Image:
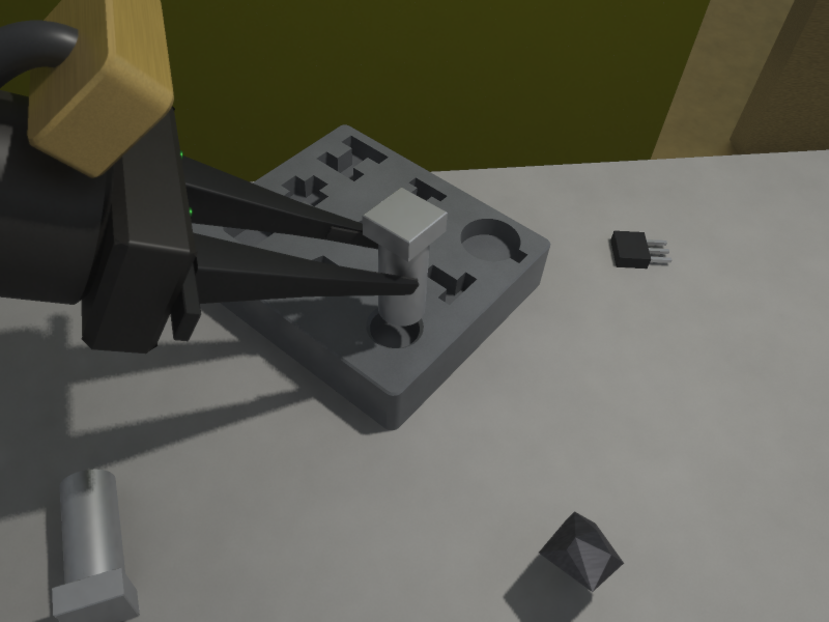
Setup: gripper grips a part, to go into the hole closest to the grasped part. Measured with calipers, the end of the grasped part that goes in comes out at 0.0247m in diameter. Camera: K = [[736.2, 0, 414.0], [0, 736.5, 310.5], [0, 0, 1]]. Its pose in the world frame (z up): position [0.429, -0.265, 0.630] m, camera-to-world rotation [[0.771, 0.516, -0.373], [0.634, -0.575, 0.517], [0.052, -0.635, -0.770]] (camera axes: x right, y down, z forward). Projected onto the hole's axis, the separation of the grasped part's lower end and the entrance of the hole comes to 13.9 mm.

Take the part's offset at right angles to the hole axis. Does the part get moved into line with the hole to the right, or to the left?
left

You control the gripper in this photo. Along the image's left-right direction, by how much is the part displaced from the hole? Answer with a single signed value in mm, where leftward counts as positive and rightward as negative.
-3.0 mm

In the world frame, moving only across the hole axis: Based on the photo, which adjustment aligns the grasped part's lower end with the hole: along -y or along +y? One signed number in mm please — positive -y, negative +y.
+2.6

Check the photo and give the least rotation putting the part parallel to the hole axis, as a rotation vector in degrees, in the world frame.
[1, 2, 0]

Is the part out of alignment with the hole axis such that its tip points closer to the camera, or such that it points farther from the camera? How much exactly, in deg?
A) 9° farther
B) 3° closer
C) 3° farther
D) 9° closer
B

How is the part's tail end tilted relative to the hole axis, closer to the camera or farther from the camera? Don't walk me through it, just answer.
Farther

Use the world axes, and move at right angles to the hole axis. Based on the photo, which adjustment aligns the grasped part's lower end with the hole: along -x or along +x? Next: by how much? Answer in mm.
-x, 1.8 mm

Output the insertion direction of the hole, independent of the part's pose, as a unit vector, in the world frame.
[0.00, 0.00, -1.00]

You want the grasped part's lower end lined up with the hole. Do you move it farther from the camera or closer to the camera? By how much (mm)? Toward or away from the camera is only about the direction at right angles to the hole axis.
Closer, 1.0 mm

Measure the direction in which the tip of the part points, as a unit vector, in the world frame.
[0.04, -0.03, -1.00]
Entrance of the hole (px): (394, 325)
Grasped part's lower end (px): (401, 308)
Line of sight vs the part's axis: 42°
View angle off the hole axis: 38°
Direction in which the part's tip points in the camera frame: [-0.04, 0.67, 0.74]
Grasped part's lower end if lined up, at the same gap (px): (395, 309)
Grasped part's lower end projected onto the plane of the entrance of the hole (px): (400, 324)
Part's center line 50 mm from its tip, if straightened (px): (405, 240)
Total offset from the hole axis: 3.2 mm
